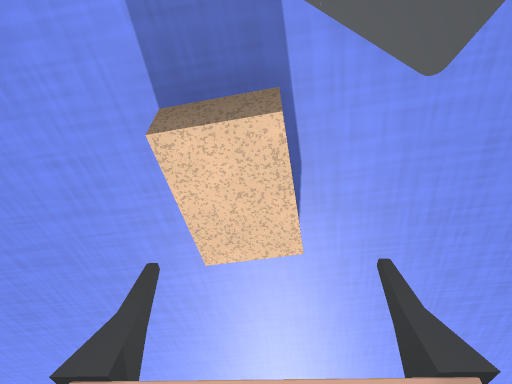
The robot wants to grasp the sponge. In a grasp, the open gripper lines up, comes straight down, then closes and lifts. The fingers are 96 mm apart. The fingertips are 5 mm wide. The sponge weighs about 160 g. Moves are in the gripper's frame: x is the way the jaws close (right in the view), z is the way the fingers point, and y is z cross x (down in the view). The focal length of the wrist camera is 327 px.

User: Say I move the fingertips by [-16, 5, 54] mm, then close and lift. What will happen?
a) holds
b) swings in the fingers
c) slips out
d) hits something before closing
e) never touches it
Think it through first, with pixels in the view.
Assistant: Open fingertips: [155, 195] and [321, 191]
Their height above the table: 23 mm
Way in: clear.
The fingers overlap it by 6 mm from their tips.
Width at the pads: 67 mm
Once gripped, the pads press on it about 10° from head-on.
Weight: about 160 g
Center of mass: [237, 187], 2 mm horizontally from the middle of where it's gripped
The pads can hold that.
Answer: a

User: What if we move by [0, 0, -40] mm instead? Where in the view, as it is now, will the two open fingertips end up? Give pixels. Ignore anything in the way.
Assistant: [132, 360] and [411, 356]

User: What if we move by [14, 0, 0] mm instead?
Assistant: [190, 265] and [410, 261]
